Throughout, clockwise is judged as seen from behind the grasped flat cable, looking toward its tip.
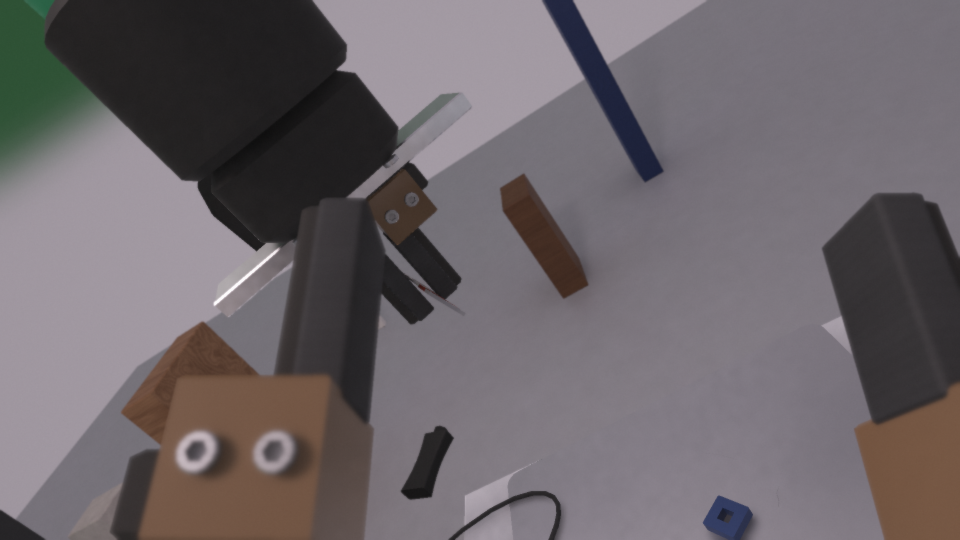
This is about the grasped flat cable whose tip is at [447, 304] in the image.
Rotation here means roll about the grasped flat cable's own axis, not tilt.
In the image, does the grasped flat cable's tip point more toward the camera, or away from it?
toward
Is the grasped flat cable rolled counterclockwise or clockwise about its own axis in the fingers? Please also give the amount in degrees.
15° clockwise
